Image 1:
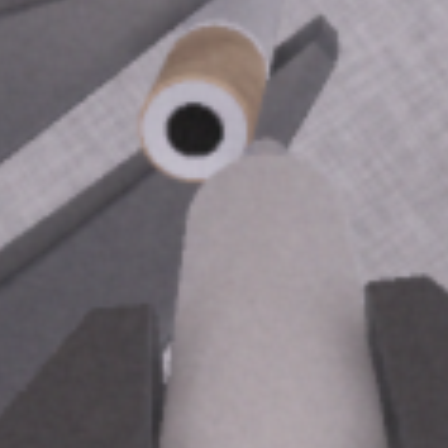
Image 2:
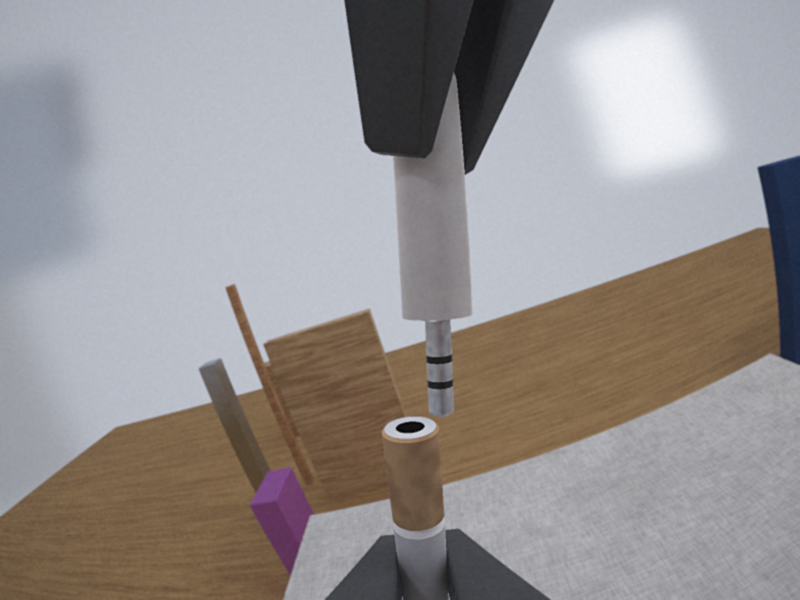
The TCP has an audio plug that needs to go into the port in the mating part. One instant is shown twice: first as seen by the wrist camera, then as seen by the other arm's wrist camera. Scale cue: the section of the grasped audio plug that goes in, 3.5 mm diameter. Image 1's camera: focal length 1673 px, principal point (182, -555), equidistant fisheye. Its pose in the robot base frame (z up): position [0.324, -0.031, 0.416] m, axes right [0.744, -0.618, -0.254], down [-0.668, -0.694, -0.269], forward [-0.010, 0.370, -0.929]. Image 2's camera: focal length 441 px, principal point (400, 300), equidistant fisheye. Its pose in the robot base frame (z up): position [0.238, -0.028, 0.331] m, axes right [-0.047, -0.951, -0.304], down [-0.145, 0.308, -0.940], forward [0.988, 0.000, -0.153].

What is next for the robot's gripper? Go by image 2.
Tilt the audio plug's rear end 4° closer to the camera, pivoting on its tip. Shift the audio plug 4.5 mm left and 2.6 mm closer to the camera. Then push it straight in.
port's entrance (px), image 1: (194, 130)
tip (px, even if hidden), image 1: (265, 161)
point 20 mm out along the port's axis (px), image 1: (157, 230)
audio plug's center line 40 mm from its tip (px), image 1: (272, 417)
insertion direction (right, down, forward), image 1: [0.11, 0.11, 0.99]
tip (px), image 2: (441, 414)
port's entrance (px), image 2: (410, 427)
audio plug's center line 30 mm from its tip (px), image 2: (430, 197)
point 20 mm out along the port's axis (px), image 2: (396, 280)
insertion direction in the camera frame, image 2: [0.09, 0.99, 0.14]
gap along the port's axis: 0.5 mm
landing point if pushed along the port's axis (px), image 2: (441, 417)
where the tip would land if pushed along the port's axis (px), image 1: (266, 159)
